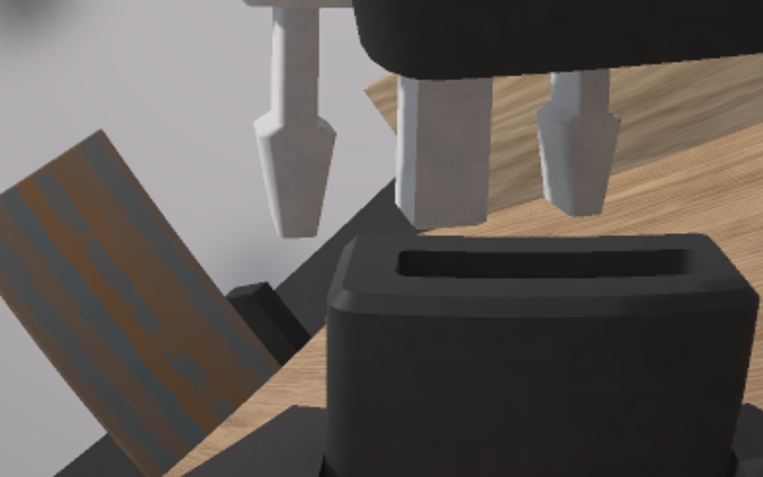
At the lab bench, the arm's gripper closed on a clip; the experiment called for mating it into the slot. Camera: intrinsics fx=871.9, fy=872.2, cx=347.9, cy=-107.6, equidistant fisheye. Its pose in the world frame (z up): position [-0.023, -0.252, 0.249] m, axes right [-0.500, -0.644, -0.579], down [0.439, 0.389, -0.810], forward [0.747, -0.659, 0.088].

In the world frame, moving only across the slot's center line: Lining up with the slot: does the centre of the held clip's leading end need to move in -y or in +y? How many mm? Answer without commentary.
-y, 17 mm
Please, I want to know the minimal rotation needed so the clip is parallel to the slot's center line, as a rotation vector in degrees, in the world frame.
[0, 0, 0]
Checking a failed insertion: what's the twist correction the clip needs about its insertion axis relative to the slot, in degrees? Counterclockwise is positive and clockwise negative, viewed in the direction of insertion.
-17°
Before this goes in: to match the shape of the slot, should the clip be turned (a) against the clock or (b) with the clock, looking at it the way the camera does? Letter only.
b
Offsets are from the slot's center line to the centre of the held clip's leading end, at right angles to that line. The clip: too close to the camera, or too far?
Too close
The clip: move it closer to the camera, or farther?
Farther
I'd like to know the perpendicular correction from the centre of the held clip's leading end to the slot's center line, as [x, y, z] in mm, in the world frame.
[2.8, -17.1, -7.6]
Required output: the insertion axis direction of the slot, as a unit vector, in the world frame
[0.42, 0.42, -0.80]
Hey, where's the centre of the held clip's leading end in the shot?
[439, 217]
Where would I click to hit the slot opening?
[552, 264]
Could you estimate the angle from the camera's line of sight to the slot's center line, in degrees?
68°
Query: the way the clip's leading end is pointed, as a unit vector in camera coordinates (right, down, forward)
[-0.02, 1.00, -0.04]
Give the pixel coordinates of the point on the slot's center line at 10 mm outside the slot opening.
[558, 177]
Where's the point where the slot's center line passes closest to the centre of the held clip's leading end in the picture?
[559, 175]
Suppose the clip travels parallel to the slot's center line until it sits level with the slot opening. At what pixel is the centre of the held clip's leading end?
[434, 319]
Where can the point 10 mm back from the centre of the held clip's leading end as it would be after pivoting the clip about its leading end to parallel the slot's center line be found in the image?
[443, 109]
